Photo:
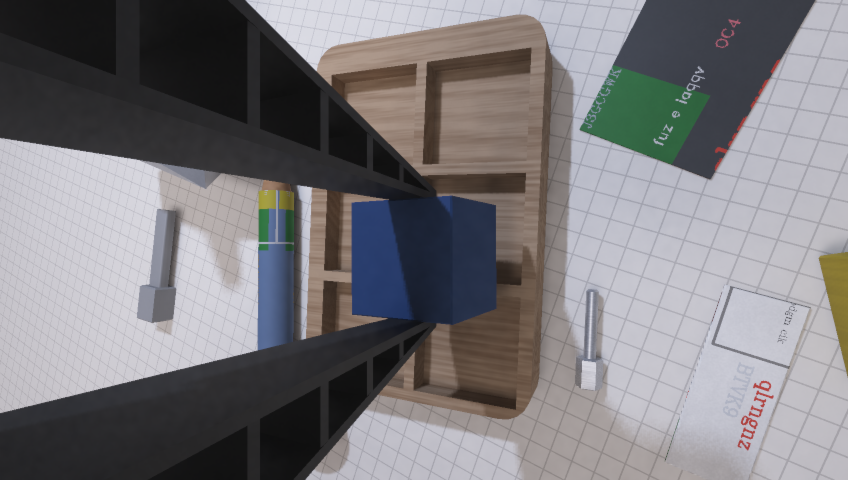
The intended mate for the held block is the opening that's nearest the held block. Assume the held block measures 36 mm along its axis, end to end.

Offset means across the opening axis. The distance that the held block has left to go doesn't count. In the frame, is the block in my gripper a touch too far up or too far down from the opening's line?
down
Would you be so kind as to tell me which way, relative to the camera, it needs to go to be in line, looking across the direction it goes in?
Toward the camera
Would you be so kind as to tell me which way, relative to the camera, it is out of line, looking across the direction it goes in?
Away from the camera
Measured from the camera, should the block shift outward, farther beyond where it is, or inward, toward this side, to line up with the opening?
Inward
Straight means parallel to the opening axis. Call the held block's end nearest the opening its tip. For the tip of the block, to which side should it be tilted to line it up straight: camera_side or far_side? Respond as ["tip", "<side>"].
["tip", "far_side"]
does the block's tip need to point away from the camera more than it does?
yes
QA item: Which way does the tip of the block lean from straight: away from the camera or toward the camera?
The tip leans 7° toward the camera.
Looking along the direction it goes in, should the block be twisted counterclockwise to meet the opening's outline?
No.
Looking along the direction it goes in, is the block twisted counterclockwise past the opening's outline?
Yes.
